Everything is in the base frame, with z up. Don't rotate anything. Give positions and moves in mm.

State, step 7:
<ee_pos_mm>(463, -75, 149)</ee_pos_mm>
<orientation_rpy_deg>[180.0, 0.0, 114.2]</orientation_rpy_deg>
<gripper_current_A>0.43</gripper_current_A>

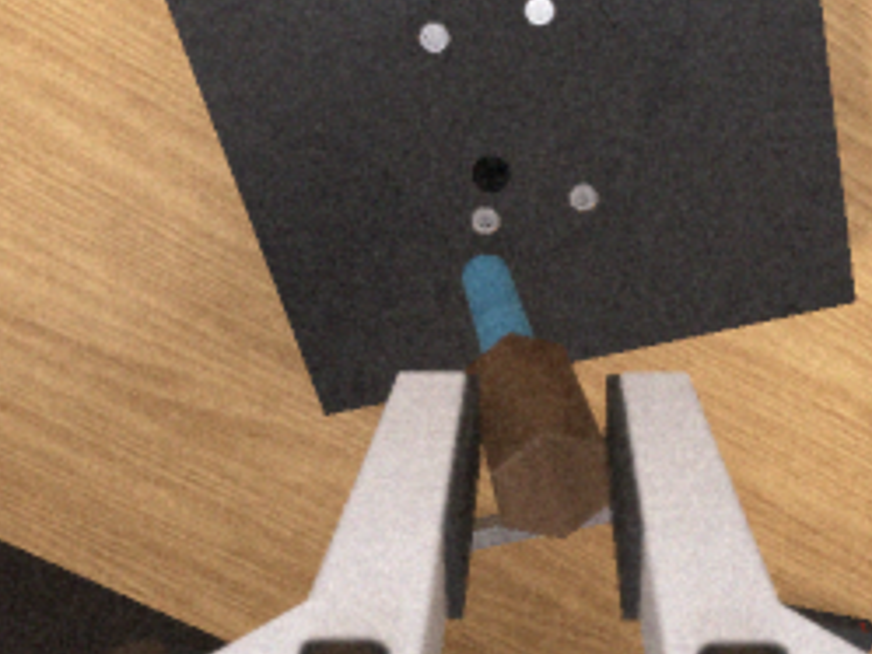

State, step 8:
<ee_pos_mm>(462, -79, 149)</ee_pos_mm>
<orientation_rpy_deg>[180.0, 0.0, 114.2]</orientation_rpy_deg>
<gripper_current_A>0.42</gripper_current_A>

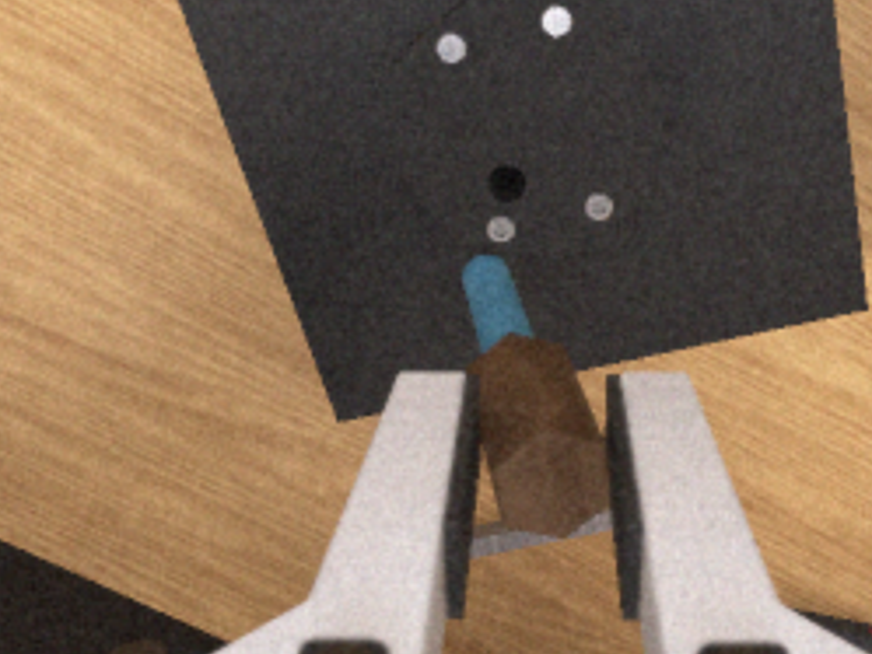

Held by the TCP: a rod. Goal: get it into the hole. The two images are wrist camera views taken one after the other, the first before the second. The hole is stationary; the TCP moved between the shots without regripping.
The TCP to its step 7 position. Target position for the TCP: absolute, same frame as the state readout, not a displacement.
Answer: (463, -75, 149)
